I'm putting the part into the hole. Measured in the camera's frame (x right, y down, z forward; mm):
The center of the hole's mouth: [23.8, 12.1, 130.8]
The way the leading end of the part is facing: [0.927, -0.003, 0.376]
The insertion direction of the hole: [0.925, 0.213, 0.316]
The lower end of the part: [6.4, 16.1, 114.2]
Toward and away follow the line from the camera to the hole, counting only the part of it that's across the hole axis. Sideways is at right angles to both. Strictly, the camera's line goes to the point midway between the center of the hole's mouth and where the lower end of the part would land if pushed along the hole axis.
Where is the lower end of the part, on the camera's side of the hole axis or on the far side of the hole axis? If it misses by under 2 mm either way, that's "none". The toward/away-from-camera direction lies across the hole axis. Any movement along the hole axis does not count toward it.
Camera's side
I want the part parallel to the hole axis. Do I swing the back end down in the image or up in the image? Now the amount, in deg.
Up, 13°
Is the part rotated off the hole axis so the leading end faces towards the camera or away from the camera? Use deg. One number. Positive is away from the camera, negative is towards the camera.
3
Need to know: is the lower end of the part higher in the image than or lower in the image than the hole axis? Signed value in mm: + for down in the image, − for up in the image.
8.8
